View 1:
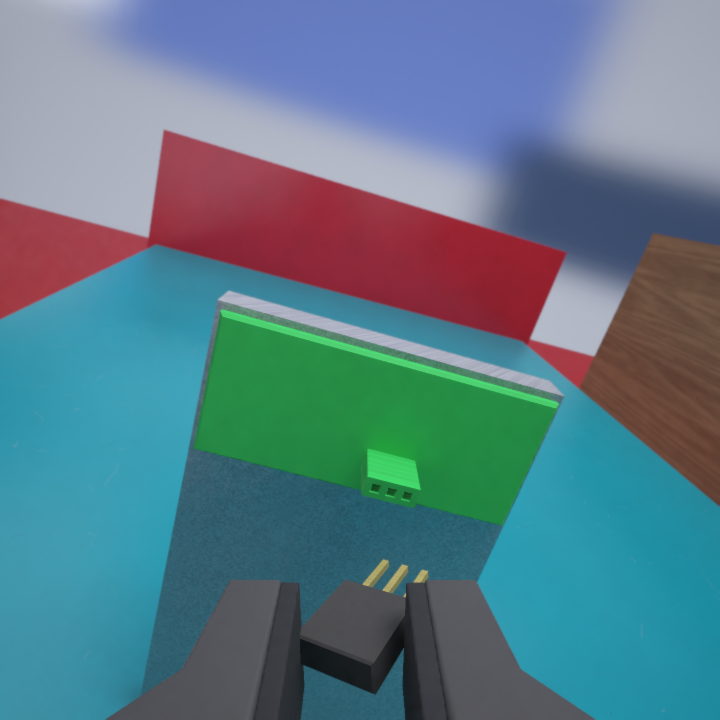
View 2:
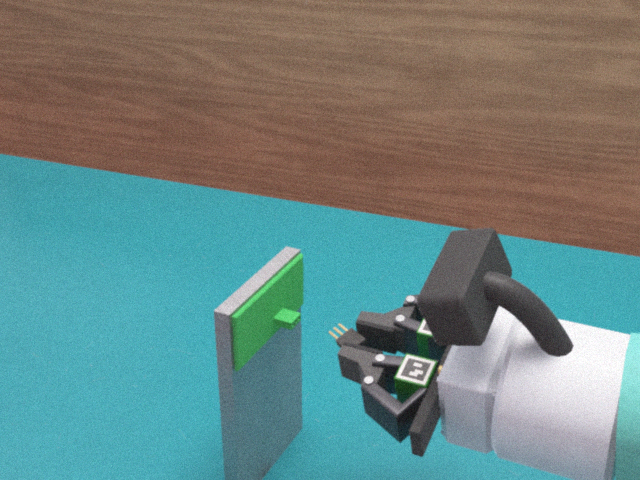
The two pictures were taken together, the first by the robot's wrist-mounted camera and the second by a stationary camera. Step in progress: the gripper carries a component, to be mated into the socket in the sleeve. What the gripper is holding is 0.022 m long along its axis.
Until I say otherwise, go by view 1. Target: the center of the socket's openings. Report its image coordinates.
(391, 492)
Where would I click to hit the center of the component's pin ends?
(405, 568)
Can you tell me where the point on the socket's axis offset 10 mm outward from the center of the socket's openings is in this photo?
(394, 523)
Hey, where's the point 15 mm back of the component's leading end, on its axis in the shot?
(361, 626)
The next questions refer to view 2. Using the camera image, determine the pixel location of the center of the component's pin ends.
(334, 328)
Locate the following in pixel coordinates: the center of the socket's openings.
(296, 321)
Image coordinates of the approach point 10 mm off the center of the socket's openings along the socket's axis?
(312, 325)
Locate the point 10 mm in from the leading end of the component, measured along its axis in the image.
(344, 336)
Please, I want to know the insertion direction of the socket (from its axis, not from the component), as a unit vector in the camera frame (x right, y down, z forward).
[-0.90, -0.20, 0.39]
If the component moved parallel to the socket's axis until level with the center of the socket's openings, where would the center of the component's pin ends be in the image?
(296, 318)
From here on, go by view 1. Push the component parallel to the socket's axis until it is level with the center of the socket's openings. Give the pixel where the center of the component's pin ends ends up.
(396, 485)
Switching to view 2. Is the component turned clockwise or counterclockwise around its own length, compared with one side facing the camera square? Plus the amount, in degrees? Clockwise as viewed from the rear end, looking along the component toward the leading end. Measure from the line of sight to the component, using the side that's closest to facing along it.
Unclear from this view: somewhere between 38° clockwise and 6° clockwise. I'd look again from closer, or from another side.
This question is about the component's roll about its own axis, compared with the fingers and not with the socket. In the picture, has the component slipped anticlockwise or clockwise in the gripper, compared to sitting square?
anticlockwise
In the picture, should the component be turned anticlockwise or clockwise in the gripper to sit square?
clockwise
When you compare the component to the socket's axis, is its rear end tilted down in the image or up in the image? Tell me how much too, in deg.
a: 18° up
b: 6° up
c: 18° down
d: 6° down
c
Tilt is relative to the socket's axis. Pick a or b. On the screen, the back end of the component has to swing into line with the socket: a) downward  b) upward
b
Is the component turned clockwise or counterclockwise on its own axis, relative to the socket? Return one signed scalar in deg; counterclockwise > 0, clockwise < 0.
22
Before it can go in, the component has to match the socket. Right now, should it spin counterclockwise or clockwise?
clockwise
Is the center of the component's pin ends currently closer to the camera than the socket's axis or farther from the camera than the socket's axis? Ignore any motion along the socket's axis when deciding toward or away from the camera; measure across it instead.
closer
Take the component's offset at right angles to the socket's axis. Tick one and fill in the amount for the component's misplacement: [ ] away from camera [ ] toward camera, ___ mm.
Toward camera, 1 mm
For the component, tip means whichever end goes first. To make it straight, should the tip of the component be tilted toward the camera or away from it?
The tip should be tilted 24° toward the camera.
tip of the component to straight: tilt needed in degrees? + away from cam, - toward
-24°
